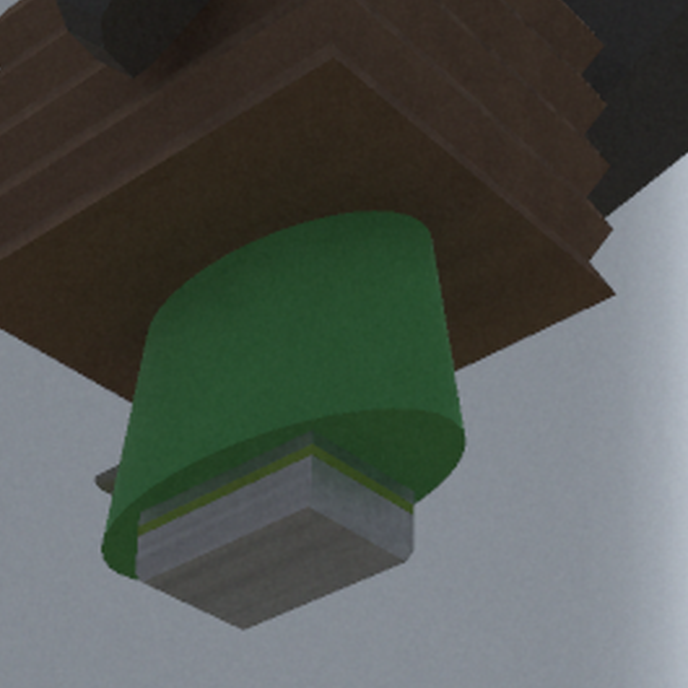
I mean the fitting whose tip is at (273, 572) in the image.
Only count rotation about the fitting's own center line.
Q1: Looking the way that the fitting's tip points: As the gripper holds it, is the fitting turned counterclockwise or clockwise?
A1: clockwise

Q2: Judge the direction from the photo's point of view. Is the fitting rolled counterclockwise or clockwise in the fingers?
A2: counterclockwise

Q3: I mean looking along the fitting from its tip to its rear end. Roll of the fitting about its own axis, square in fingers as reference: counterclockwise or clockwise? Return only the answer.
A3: counterclockwise

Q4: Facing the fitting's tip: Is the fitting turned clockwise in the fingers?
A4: no
